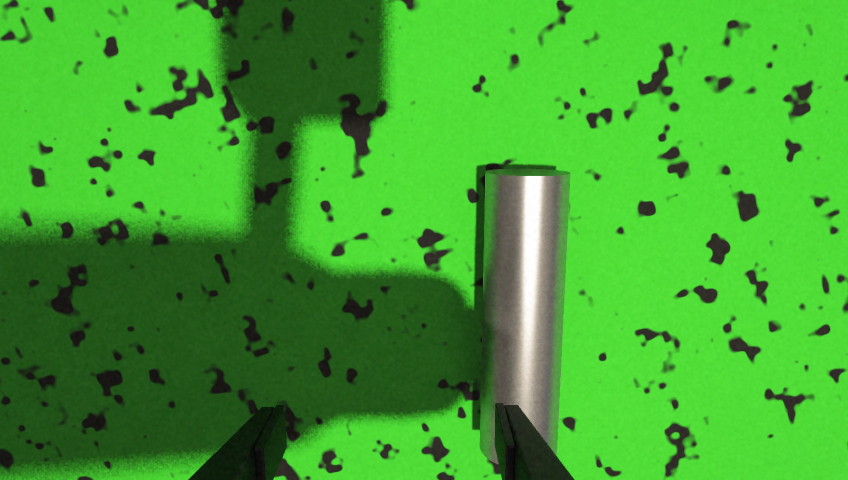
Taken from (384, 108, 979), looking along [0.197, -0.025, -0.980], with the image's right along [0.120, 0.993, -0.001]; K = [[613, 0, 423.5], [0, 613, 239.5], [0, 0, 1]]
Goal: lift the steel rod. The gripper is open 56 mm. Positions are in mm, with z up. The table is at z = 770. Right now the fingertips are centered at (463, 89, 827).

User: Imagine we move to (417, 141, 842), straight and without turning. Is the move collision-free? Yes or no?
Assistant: Yes
